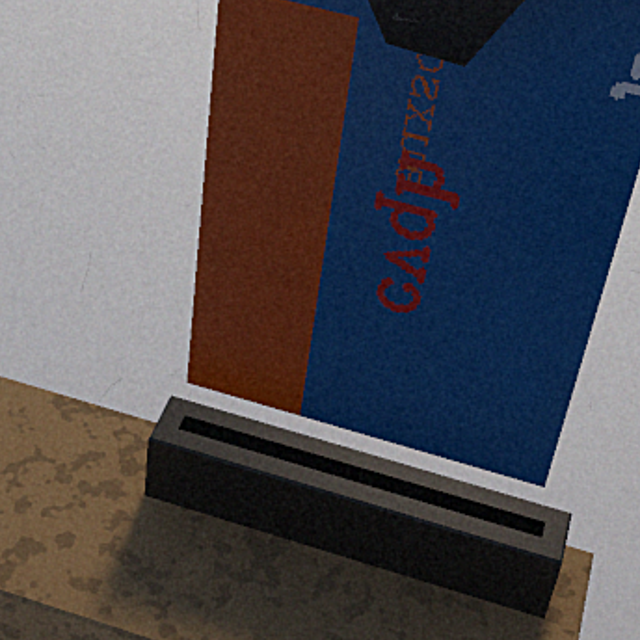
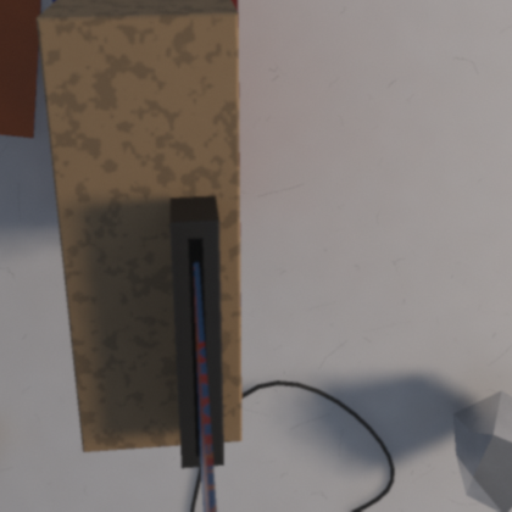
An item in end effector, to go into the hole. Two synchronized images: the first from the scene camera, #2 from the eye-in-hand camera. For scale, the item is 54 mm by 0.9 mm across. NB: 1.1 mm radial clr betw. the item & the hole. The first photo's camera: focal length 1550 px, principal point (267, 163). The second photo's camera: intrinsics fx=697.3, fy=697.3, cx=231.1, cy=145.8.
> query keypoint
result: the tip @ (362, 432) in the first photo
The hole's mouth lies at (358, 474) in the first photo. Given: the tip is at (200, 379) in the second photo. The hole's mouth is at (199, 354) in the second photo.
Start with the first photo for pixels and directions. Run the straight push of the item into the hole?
Yes. It's lined up and straight, so guide it straight in.
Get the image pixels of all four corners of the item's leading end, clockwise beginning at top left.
(197, 382), (535, 481), (534, 485), (195, 386)
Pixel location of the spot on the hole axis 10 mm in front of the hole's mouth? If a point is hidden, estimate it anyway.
(367, 428)
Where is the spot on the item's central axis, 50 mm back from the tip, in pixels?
(412, 160)
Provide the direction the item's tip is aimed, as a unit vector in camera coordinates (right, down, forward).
[-0.09, 0.79, 0.60]
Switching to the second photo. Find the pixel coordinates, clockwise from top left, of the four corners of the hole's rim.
(187, 238), (203, 237), (209, 456), (196, 456)
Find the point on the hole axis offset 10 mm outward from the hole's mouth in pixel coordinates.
(201, 384)
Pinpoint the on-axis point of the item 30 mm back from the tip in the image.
(207, 498)
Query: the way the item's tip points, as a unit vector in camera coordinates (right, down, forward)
[-0.08, -0.34, 0.94]
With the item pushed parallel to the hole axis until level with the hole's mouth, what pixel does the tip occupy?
(198, 352)
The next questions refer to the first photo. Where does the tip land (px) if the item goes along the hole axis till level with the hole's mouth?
(354, 474)
